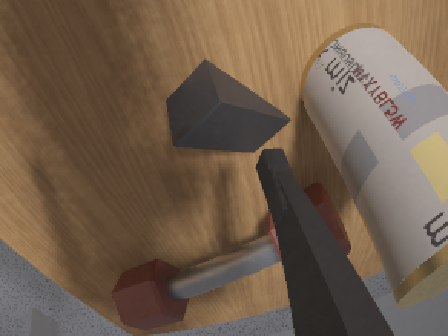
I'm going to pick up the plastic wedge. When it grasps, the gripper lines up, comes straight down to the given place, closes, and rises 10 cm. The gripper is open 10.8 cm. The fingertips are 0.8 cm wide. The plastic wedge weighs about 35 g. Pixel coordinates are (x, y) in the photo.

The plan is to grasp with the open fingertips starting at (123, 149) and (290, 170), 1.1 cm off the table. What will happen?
The fingers miss it, and close on air.
